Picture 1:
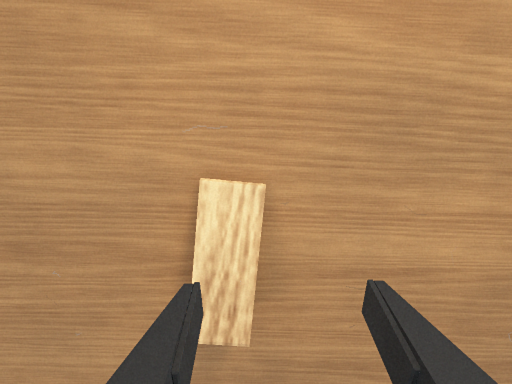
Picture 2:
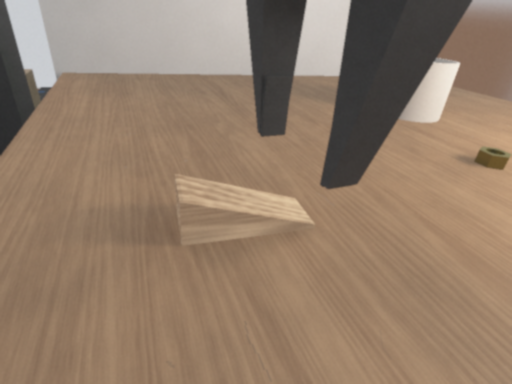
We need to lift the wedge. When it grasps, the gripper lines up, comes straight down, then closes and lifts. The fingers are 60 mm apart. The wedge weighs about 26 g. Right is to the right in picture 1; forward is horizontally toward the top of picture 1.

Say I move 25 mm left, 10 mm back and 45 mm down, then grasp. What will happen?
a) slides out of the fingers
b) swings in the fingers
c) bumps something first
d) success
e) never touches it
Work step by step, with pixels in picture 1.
Open fingertips: (168, 249) and (283, 247)
Their height above the table: 10 mm
Way in: clear.
The fingers overlap it by 7 mm from their tips.
Width at the pads: 34 mm
Once gripped, the pads press on it about 5° from head-on.
Weight: about 26 g
Center of mass: (225, 276), 18 mm horizontally from the middle of where it's gripped
The pads can hold that.
Answer: d
